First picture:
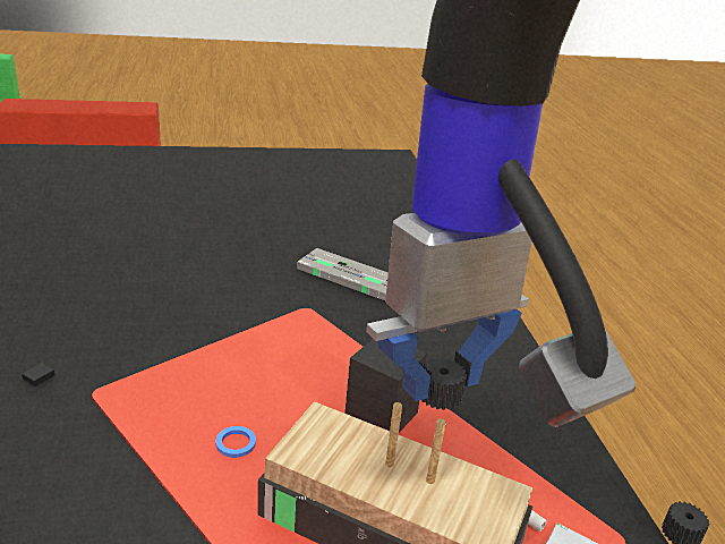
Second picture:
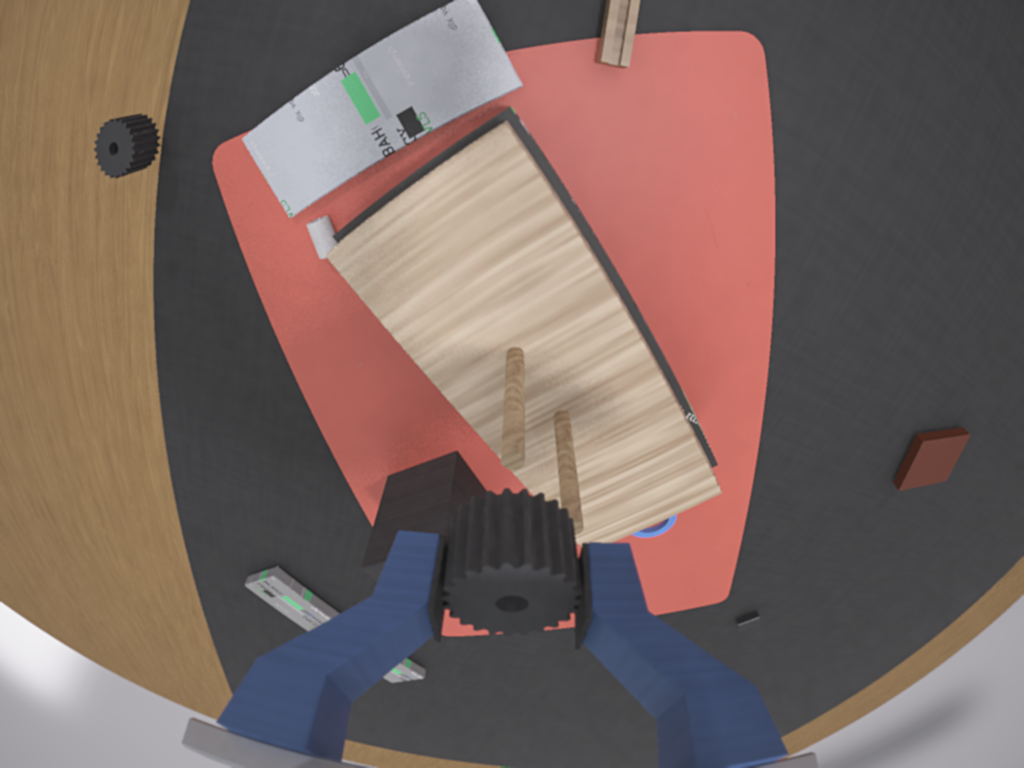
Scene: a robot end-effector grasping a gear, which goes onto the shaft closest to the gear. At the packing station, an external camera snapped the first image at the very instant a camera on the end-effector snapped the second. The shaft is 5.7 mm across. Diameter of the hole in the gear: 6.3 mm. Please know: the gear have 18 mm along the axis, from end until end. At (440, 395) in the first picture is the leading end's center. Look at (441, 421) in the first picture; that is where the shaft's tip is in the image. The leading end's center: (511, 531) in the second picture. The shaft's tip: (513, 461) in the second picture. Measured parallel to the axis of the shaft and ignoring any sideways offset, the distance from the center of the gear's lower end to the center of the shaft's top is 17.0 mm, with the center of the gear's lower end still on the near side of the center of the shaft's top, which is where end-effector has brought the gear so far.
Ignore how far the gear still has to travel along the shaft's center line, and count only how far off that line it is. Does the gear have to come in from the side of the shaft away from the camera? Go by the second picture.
Yes
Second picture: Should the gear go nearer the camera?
Yes
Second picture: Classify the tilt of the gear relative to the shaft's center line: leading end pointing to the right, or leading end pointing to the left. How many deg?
Left, 1°
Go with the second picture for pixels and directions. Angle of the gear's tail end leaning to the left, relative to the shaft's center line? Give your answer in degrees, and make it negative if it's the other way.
-1
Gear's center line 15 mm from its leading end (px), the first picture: (443, 375)
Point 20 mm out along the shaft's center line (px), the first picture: (445, 396)
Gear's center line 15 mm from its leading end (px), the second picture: (512, 589)
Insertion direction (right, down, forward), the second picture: [0.02, -0.54, 0.84]
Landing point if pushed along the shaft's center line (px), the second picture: (512, 477)
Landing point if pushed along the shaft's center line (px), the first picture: (436, 416)
